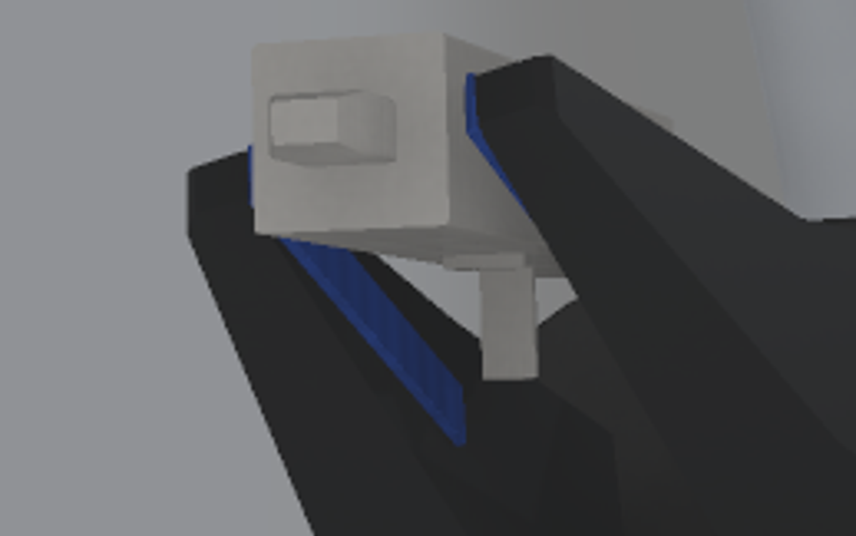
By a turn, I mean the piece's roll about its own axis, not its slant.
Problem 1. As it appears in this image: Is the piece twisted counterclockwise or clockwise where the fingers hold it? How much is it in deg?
clockwise, 14°
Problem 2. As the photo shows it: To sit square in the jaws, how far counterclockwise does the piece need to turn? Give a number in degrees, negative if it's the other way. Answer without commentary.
14
